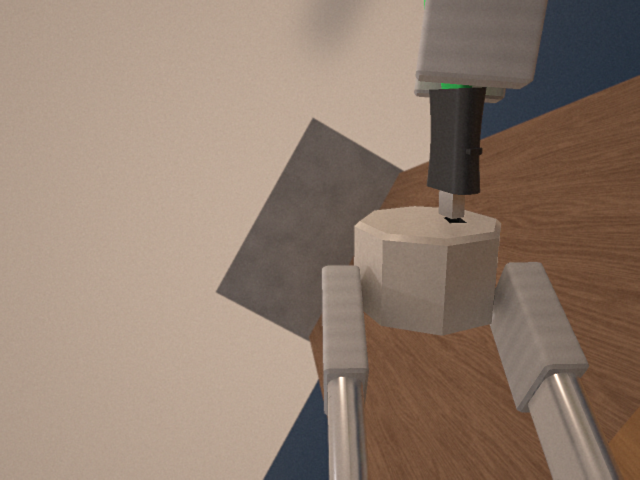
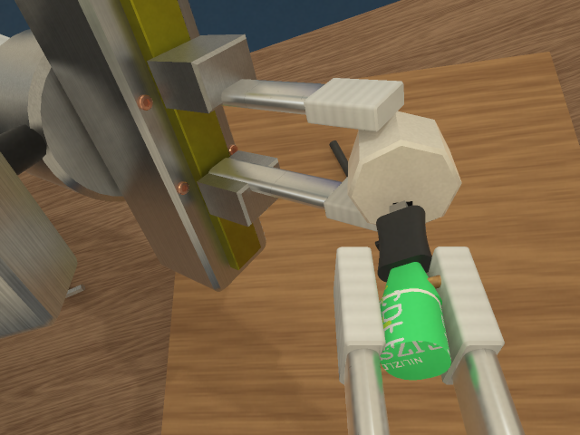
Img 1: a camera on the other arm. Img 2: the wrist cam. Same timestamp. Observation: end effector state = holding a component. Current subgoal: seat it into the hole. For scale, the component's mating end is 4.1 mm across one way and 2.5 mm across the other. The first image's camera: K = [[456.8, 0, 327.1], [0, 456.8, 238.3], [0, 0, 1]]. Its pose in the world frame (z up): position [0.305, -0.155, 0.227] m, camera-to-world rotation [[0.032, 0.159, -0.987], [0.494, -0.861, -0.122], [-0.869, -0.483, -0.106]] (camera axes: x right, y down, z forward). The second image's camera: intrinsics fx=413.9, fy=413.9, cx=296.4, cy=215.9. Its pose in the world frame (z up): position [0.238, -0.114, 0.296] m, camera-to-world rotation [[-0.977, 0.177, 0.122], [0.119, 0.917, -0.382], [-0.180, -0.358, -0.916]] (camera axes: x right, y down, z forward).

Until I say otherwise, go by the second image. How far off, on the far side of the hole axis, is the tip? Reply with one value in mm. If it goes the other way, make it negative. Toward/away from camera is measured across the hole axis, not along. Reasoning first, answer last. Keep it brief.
The second image: tip at (399, 206), hole at (402, 207)
The first image: tip at (451, 215), hole at (454, 220)
Let g be the gap along the axis, d the offset away from the second image's camera, and s the offset to the right in the second image
s ≈ -0.9 mm
In the second image it looks -0.2 mm out along the axis: 0.61 g + 0.79 d + 0.01 s = -0.2
In the first image it looks 0.7 mm out along the axis: 0.97 g + 0.08 d + 0.21 s = 0.7
Solving: g = 1.0 mm, d = -1.0 mm
Final answer: -1.0
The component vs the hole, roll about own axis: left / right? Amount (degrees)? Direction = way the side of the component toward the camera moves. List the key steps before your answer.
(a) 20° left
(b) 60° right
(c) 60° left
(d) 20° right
Across its tip, its midline runs from (391, 209) to (407, 203)
Matched to the hole, that would run from (390, 207) to (407, 206)
So it's rolled about 20° left
Final answer: a
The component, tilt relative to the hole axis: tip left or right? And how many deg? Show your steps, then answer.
Tip at (399, 206)
30 mm back along its center line: (408, 302)
If it were straight, that would be at (413, 305)
The difference has a component of 4.1 px left
At about 5.58 px/mm, that's 4.1 / 5.58 = 0.7 mm
Its rear end leans asin(0.7 / 30) = 1° that way, so its tip points right
Final answer: 1° right
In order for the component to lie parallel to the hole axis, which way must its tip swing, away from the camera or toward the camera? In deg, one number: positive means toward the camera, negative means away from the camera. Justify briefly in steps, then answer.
If it were straight, the component would be seen about 38° from end-on
It's seen about 36° from end-on
Its rear end leans 38 - 36 = 2° toward the camera, so its tip points away from the camera
Final answer: 2
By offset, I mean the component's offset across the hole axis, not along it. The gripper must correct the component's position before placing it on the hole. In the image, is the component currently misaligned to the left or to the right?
To the left
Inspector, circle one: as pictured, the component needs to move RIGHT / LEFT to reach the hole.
Right
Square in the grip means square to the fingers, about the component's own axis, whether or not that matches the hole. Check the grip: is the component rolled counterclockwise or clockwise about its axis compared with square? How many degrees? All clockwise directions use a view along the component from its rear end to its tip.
30° counterclockwise
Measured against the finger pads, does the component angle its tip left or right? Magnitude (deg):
7° right
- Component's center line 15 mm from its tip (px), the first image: (454, 128)
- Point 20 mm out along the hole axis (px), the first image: (462, 103)
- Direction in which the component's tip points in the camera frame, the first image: [0.04, 0.95, 0.30]
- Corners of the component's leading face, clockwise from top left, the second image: (389, 205), (405, 200), (409, 207), (393, 213)
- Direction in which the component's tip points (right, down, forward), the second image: [0.13, -0.60, 0.79]
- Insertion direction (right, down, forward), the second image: [0.10, -0.62, 0.78]
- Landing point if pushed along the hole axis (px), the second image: (398, 204)
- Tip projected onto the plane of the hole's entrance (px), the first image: (450, 221)
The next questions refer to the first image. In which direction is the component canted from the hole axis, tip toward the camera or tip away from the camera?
Away
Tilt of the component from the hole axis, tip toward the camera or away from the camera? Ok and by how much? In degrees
2° away
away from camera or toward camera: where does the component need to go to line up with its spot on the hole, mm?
away from camera, 1.2 mm
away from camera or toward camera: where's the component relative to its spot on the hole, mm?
toward camera, 1.2 mm
